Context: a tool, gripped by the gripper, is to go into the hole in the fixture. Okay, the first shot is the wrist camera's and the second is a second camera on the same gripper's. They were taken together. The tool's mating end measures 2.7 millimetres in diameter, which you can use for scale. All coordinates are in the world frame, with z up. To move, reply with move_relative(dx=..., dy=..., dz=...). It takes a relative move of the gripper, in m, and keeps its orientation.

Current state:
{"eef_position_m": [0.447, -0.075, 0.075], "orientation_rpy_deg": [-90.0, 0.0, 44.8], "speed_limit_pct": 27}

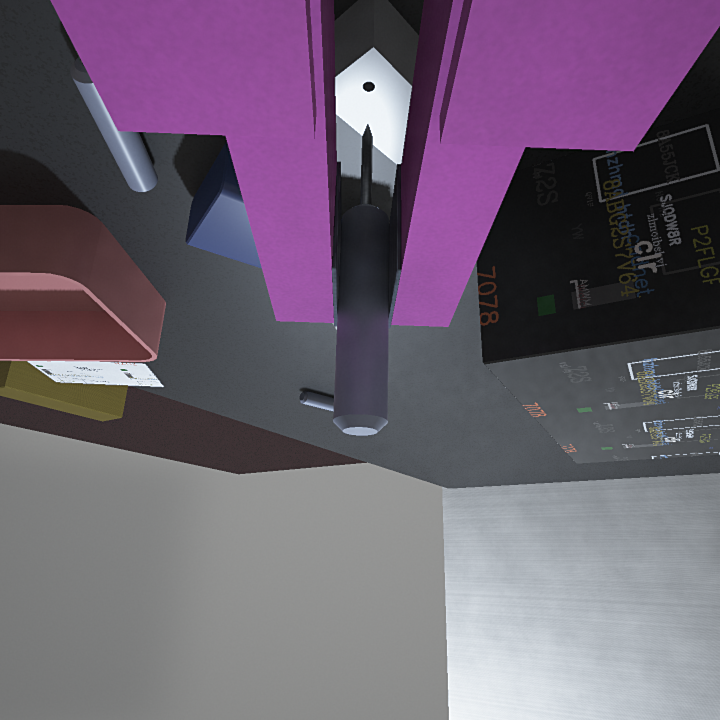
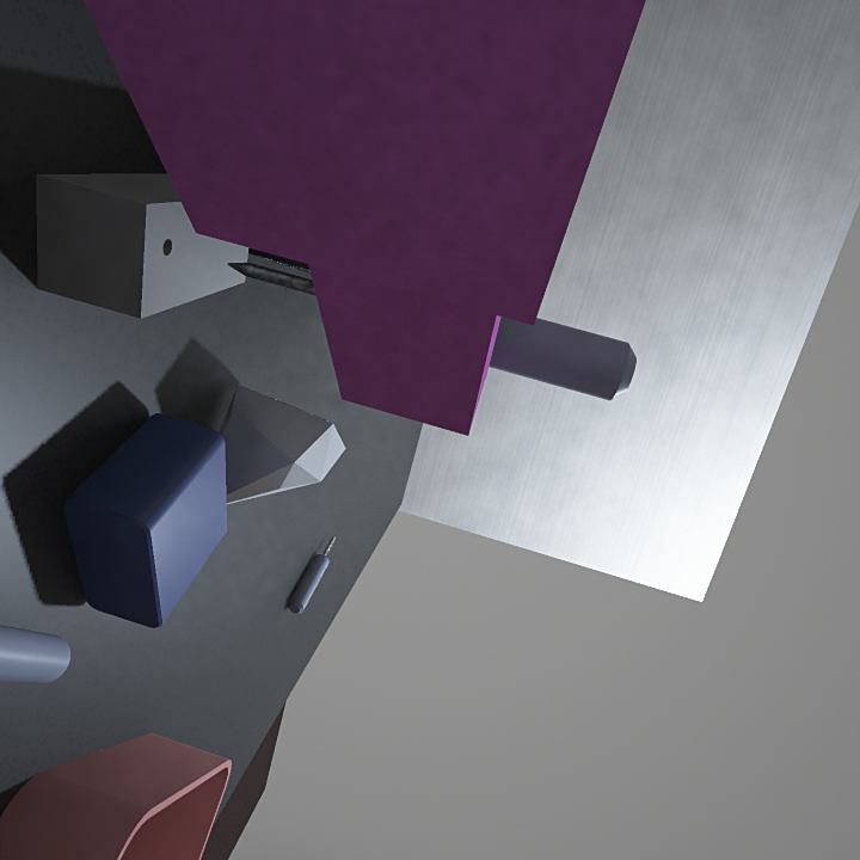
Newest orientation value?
[-90.0, 0.0, 44.8]

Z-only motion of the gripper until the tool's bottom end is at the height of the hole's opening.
move_relative(dx=0.000, dy=0.000, dz=-0.012)
